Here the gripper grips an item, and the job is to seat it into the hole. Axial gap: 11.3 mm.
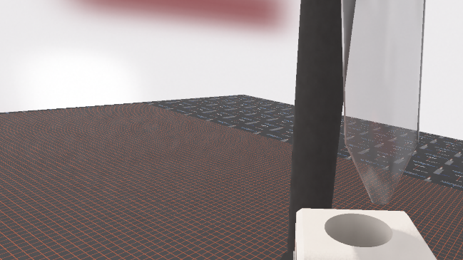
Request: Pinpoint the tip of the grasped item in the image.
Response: (380, 201)
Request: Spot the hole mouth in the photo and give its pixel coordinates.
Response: (358, 228)
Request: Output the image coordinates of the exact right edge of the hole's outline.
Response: (392, 233)
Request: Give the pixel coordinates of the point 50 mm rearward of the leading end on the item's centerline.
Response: (382, 50)
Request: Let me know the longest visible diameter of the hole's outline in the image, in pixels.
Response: 69 px
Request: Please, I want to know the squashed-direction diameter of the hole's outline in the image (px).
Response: 33 px
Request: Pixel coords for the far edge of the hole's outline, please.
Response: (361, 214)
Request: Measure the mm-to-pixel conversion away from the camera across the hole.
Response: 1.3
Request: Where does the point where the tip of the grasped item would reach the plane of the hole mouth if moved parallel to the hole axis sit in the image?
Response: (376, 229)
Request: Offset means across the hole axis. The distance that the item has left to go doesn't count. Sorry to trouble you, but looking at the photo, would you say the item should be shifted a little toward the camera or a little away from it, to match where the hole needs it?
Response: toward
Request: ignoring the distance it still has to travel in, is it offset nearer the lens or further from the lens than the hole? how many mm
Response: further from the lens, 2 mm
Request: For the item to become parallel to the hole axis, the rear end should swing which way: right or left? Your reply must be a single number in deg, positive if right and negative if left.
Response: +7
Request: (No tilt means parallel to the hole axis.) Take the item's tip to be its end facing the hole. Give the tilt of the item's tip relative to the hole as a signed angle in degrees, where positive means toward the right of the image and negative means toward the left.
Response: +7°
